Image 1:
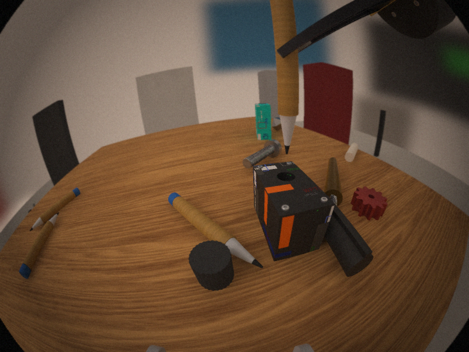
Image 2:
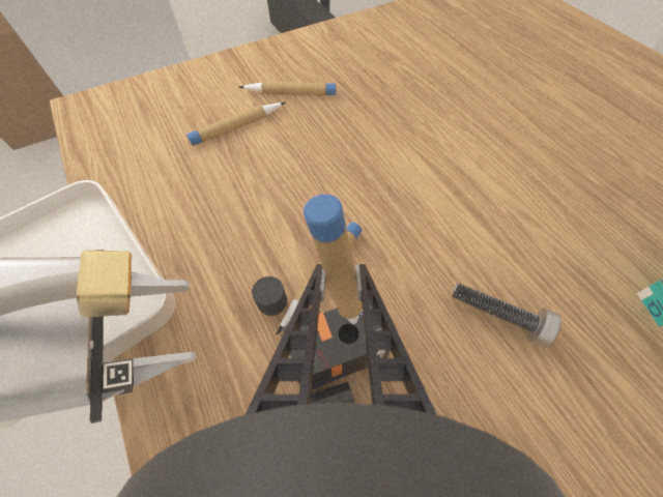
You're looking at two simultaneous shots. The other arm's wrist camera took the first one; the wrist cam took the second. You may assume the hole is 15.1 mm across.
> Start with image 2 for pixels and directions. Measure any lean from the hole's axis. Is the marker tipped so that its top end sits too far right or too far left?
left
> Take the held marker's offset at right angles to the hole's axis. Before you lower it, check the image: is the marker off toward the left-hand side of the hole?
No
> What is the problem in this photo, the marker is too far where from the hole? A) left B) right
B
